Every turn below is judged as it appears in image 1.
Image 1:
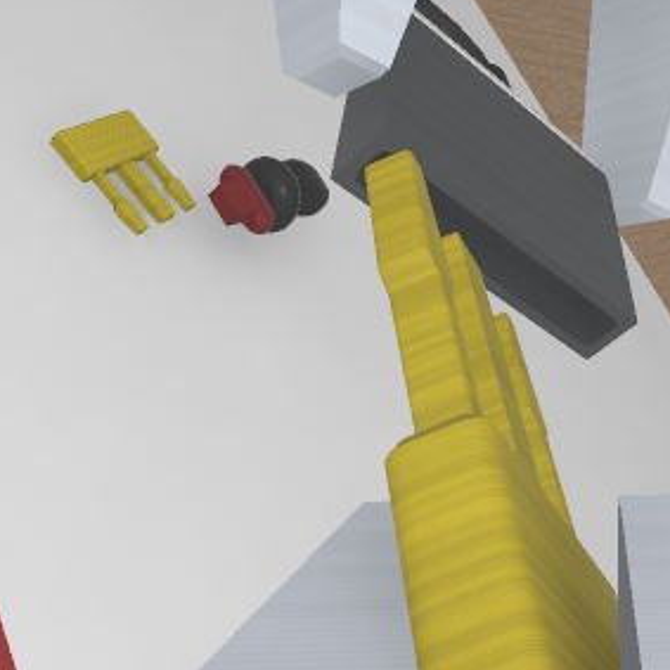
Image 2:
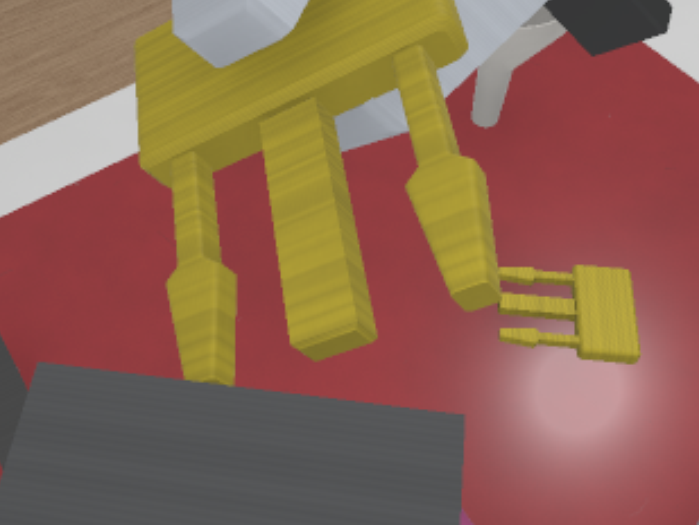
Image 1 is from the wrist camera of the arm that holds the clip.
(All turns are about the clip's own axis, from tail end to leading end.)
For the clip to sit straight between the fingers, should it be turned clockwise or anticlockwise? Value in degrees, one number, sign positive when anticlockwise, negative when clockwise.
-15.3

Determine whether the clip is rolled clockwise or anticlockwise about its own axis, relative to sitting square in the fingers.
Anticlockwise
